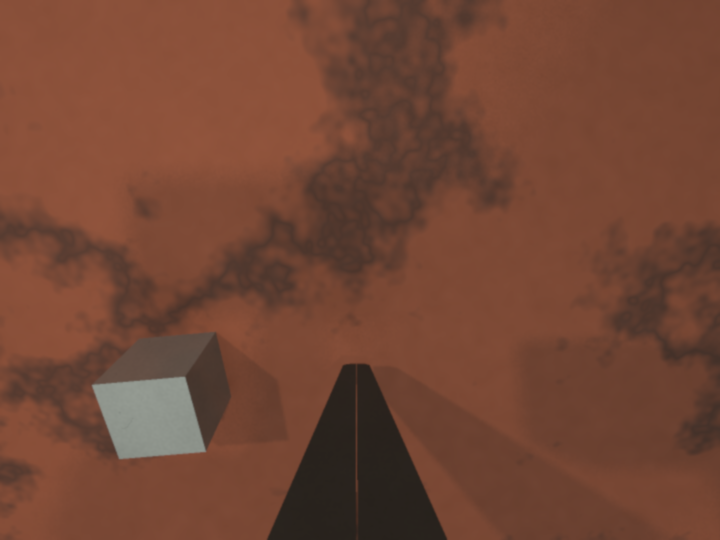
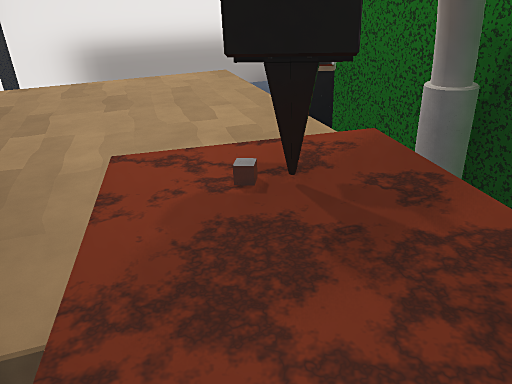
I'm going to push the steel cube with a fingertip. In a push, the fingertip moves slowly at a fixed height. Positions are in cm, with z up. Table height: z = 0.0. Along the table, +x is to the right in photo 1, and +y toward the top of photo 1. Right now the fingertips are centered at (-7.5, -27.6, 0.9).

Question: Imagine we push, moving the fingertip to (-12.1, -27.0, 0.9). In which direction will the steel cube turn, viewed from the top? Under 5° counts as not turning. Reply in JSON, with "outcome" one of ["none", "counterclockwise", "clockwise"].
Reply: {"outcome": "counterclockwise"}

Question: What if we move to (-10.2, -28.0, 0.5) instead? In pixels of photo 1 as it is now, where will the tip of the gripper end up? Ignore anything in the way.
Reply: (256, 376)

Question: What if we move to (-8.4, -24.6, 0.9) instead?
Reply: (317, 264)
